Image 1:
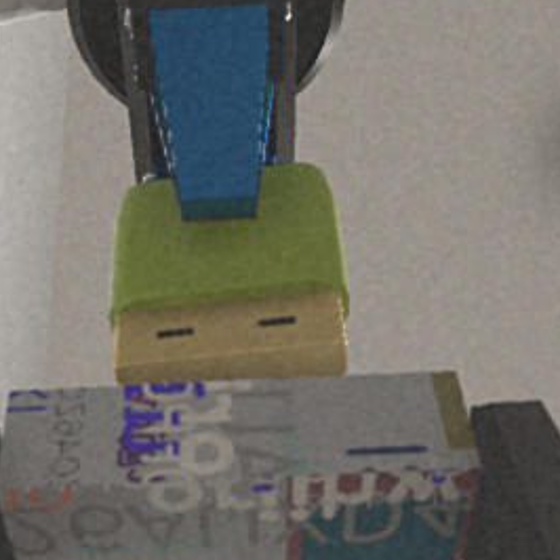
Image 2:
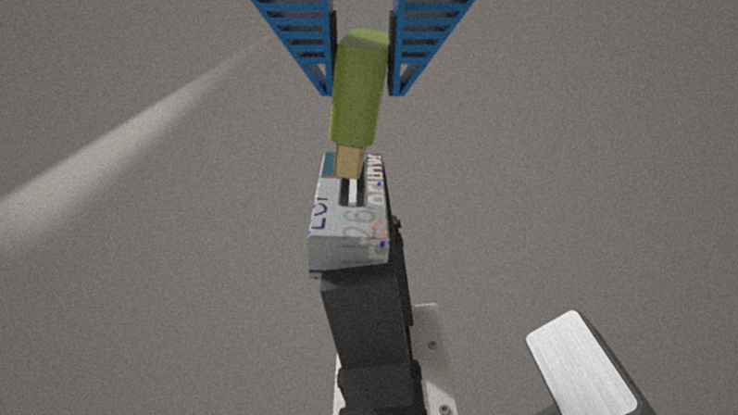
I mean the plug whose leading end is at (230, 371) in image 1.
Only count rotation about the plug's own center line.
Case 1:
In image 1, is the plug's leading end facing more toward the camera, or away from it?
toward
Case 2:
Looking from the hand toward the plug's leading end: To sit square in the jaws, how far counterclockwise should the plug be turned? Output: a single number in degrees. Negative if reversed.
+6
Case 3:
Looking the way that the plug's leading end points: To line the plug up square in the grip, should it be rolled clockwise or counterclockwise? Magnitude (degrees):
6° counterclockwise
